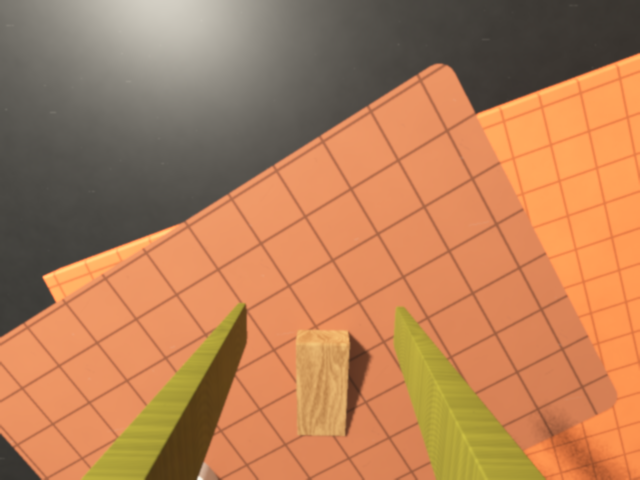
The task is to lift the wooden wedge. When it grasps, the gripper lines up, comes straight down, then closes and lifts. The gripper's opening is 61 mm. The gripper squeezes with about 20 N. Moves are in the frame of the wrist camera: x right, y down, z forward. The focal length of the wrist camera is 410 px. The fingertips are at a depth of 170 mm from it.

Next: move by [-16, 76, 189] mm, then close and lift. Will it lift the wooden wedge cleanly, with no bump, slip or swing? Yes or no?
No

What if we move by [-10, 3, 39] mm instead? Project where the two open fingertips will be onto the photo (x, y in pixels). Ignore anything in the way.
[241, 312] and [361, 315]

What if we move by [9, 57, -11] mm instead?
[266, 474] and [424, 478]

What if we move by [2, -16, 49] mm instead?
[267, 273] and [382, 275]

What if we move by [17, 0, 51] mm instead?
[295, 303] and [409, 305]

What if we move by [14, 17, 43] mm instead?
[287, 339] and [405, 341]

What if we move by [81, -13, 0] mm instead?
[442, 289] and [590, 292]

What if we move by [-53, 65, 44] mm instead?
[160, 429] and [277, 431]
